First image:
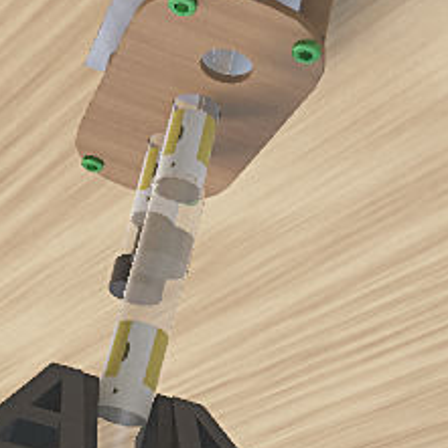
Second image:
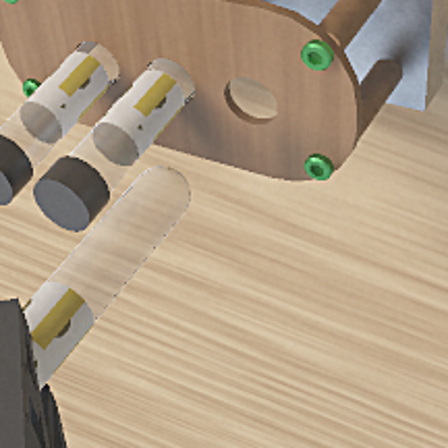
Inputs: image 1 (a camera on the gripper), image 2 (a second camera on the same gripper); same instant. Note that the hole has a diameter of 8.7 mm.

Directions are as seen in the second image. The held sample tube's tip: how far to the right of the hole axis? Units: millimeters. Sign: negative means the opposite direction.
-1

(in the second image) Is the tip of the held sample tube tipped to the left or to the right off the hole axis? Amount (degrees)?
1.0° right

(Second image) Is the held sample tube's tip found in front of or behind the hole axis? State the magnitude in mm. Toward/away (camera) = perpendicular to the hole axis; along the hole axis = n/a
2 mm in front

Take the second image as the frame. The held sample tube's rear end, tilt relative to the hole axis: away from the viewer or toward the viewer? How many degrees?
1.4° toward
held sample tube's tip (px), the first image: (184, 176)
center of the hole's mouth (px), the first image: (226, 66)
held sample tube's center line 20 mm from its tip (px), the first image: (153, 291)
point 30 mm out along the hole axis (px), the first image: (188, 230)
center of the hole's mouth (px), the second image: (250, 101)
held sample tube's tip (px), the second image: (176, 178)
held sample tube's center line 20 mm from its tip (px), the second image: (96, 271)
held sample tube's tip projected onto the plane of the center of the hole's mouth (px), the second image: (249, 88)
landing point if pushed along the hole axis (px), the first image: (212, 61)

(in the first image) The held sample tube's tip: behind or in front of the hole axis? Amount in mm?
1 mm in front
